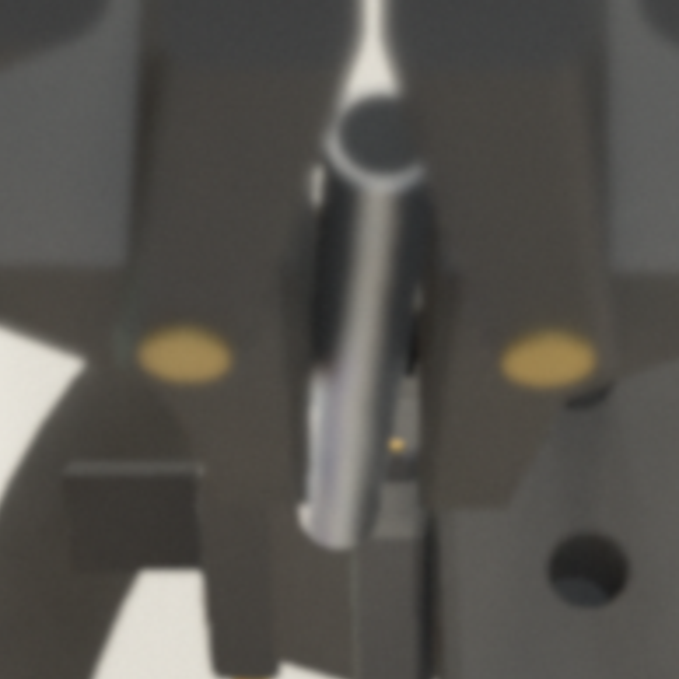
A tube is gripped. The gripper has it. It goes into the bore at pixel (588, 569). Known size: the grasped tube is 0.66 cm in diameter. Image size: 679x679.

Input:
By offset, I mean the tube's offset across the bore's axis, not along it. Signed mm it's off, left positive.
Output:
21.7 mm
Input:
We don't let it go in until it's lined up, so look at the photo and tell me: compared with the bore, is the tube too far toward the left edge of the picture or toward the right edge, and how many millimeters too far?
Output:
Toward the left edge, 21.7 mm
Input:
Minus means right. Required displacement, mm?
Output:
-21.7 mm
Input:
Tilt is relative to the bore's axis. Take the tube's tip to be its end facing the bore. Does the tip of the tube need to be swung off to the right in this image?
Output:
Yes.
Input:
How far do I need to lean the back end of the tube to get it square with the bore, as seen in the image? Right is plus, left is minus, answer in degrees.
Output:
-3°
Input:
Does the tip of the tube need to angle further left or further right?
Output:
Further right
